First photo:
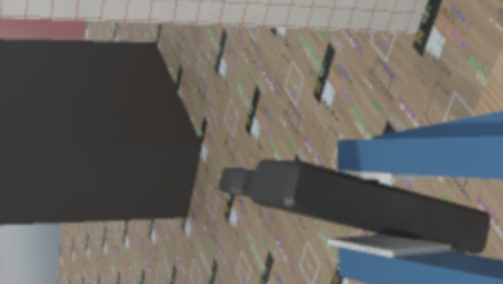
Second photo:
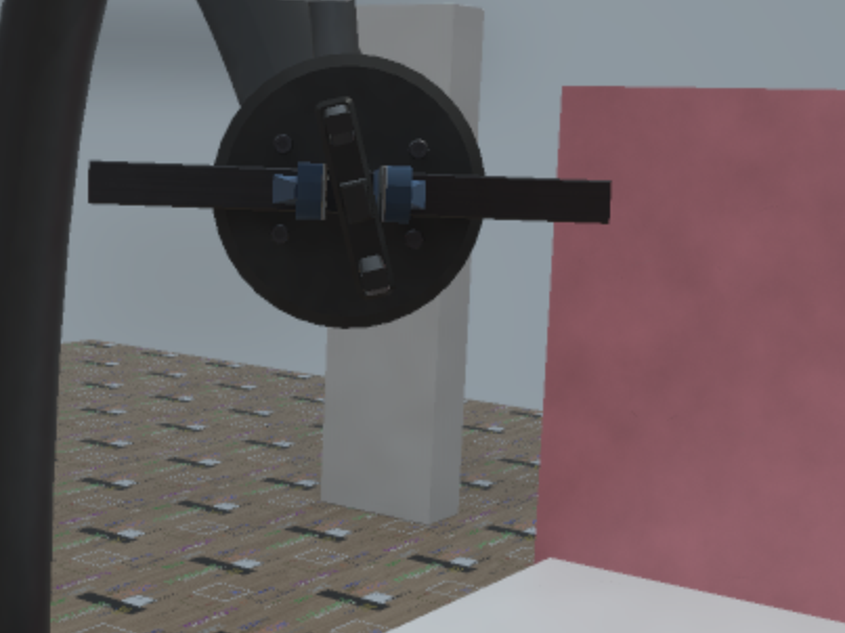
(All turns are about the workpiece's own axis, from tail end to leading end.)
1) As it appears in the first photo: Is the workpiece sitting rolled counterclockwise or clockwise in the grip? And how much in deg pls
Clockwise, 15 degrees

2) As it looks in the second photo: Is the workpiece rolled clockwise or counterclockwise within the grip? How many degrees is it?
Counterclockwise, 15 degrees

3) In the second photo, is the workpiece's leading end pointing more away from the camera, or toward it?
Toward
